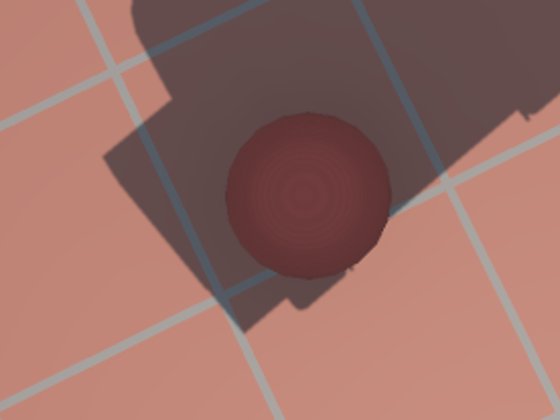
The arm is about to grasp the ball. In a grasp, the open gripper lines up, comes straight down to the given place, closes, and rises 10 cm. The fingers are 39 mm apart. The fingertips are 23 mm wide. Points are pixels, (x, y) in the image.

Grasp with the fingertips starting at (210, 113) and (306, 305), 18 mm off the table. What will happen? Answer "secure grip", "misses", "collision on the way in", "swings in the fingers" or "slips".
secure grip
